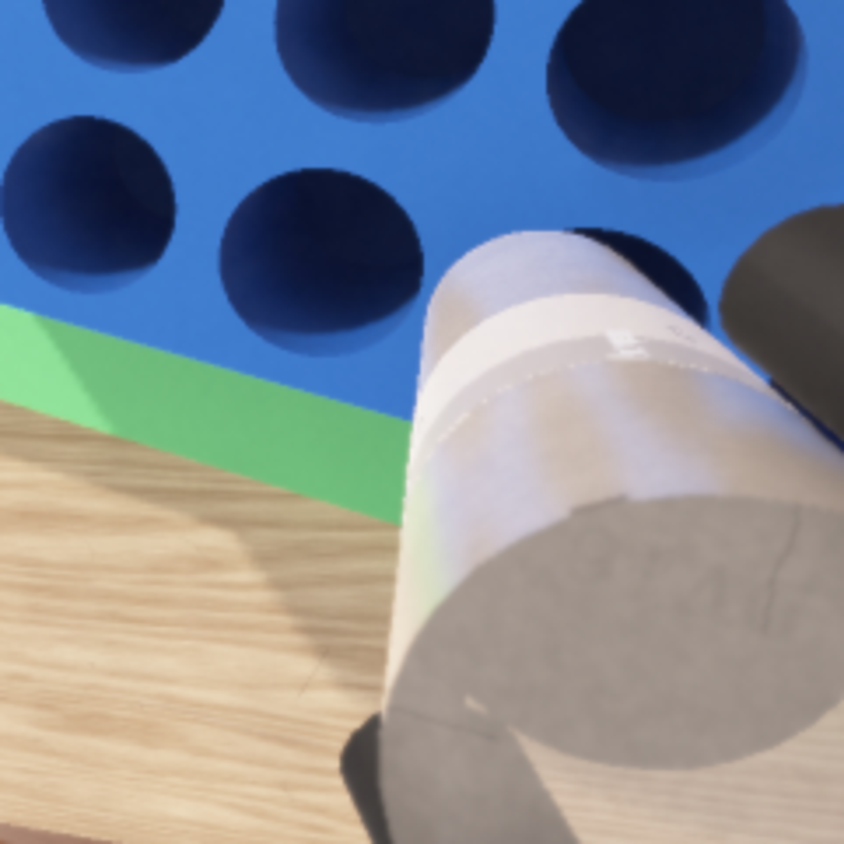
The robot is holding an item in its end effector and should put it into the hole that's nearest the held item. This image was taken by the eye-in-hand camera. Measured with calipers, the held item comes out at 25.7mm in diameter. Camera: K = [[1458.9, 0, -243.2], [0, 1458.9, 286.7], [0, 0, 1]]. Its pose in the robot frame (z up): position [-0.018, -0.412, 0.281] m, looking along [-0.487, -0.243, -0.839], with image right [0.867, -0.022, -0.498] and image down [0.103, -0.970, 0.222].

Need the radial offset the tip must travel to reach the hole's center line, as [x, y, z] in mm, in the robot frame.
[5.2, -2.3, 0.0]
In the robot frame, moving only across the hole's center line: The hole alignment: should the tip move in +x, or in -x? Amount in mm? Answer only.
+x, 5 mm
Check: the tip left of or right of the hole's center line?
left
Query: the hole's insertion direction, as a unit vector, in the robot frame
[0.00, 0.00, -1.00]
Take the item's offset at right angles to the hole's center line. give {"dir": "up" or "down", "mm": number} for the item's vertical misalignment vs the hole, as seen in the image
{"dir": "up", "mm": 2}
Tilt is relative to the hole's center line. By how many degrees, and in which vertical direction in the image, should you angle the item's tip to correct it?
7° up
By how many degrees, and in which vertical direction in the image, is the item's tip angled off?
7° down
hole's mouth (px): [587, 330]
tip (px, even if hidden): [538, 333]
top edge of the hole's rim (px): [602, 228]
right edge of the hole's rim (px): [710, 346]
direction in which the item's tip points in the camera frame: [0.43, -0.11, 0.90]
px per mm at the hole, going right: 8.9
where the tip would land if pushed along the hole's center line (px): [543, 309]
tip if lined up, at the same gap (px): [584, 356]
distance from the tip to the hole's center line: 6 mm
